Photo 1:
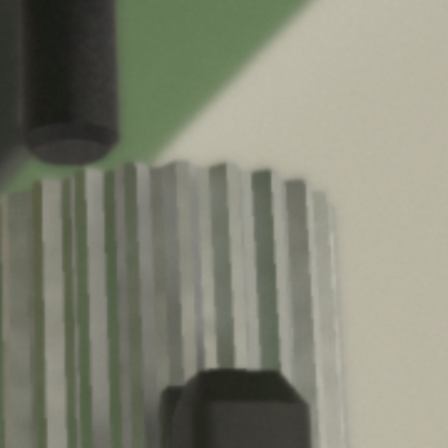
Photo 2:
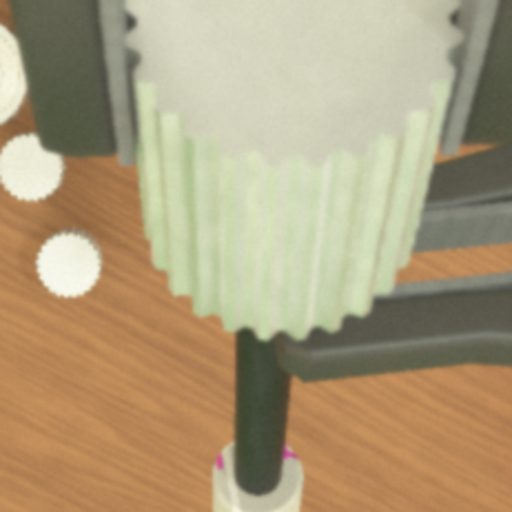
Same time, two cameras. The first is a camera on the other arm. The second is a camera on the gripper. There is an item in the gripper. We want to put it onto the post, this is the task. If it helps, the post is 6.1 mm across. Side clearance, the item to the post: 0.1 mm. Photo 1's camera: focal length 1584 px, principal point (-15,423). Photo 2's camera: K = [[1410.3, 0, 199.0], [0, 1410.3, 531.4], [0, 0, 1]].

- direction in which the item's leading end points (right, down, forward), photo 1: [-0.01, -0.98, 0.20]
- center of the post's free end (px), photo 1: (70,153)
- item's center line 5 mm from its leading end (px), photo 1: (156,303)
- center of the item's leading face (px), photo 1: (153,223)
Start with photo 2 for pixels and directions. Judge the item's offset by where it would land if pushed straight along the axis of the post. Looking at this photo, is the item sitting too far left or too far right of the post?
It's sitting too far right.
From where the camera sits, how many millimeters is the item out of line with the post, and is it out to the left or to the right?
1 mm, to the right
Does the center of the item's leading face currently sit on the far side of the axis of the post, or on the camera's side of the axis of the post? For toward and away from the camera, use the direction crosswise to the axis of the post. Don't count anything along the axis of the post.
camera's side
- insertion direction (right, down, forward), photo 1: [-0.01, -0.98, 0.20]
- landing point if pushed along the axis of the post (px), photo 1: (151,155)
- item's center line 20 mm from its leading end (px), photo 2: (290,54)
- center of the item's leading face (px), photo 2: (279,217)
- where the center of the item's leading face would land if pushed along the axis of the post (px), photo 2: (278,245)
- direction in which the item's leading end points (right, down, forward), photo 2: [0.02, 0.32, 0.95]
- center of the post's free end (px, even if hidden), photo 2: (273,192)
